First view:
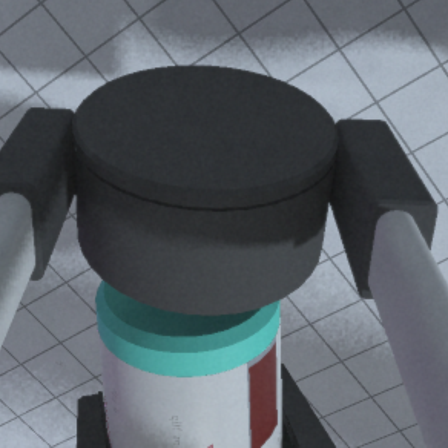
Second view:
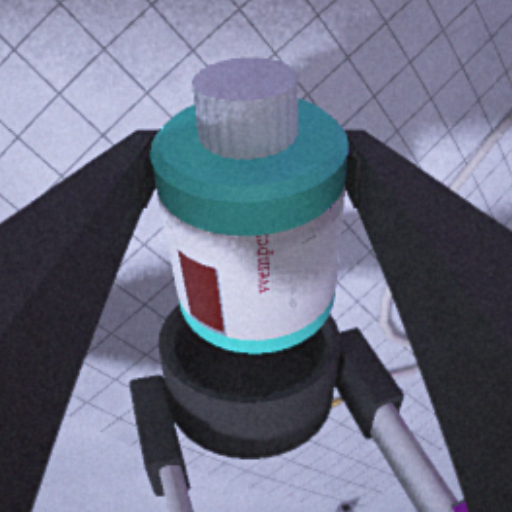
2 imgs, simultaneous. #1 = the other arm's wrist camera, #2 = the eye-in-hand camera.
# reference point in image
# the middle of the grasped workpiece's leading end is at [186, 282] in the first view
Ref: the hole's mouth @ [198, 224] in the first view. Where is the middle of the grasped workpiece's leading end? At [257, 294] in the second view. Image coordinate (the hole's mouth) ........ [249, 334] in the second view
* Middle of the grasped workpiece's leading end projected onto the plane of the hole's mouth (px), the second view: [257, 335]
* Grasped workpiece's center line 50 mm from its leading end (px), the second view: [247, 126]
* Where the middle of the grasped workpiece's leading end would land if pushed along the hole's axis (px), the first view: [188, 227]
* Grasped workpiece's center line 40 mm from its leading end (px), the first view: [194, 433]
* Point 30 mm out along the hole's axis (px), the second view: [247, 244]
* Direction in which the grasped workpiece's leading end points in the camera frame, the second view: [0.05, 0.84, 0.53]
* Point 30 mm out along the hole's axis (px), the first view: [193, 329]
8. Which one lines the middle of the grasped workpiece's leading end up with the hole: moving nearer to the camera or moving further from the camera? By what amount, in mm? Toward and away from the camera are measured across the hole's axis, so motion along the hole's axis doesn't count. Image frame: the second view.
Further, 0.6 mm
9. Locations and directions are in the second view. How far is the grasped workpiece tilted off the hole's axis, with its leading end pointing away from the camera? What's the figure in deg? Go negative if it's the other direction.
11
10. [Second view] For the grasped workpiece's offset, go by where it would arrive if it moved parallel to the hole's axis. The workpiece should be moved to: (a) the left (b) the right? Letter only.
a
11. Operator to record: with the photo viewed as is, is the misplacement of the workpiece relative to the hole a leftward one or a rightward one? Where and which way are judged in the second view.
Rightward
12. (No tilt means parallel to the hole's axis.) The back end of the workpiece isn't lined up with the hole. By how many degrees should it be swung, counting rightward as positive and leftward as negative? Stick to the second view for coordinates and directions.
+2°
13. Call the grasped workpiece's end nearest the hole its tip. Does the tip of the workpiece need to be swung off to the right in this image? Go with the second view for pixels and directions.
No.
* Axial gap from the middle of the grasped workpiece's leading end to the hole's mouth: 15.0 mm
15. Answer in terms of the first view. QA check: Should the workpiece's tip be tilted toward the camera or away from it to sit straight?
The tip should be tilted 10° toward the camera.
